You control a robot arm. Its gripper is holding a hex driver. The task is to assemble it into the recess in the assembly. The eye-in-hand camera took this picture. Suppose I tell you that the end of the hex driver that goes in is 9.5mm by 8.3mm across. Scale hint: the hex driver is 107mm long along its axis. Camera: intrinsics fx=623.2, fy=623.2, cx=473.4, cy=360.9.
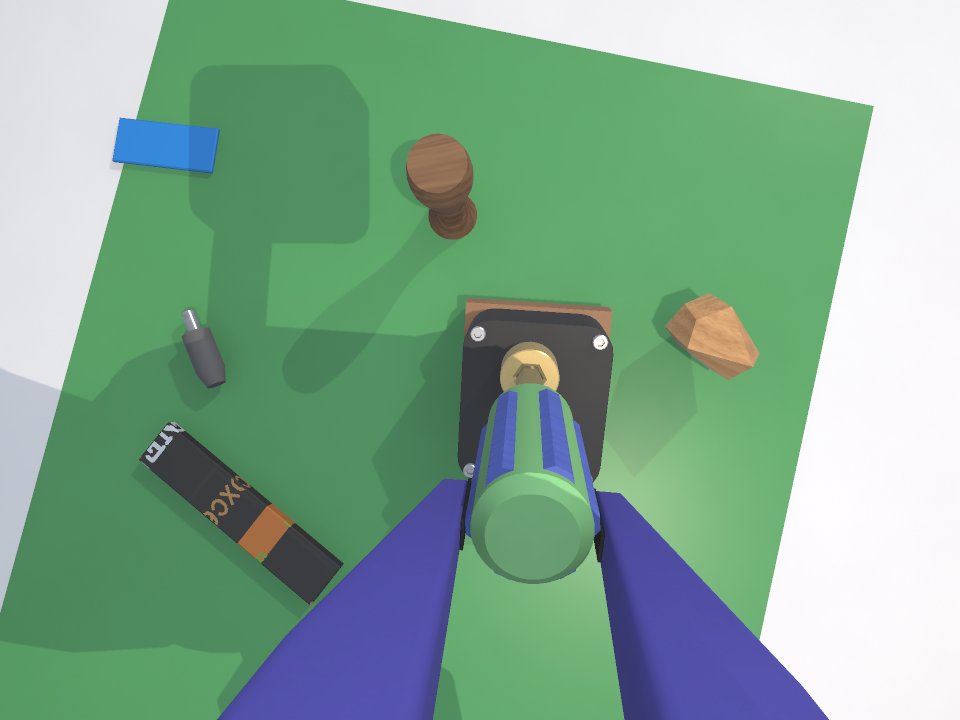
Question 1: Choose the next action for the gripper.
It's lined up and straight, so push it straight in.

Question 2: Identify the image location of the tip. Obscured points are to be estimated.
(529, 379)

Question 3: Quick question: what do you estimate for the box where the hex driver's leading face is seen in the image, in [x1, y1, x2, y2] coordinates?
[518, 369, 540, 389]

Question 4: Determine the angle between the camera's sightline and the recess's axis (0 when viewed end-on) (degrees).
16°

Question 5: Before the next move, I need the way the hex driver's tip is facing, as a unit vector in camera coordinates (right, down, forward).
[0.08, -0.26, 0.96]

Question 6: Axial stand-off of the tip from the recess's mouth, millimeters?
1.3 mm

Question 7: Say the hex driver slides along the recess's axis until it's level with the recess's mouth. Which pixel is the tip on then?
(529, 378)

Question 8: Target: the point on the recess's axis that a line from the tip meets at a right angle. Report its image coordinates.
(529, 379)
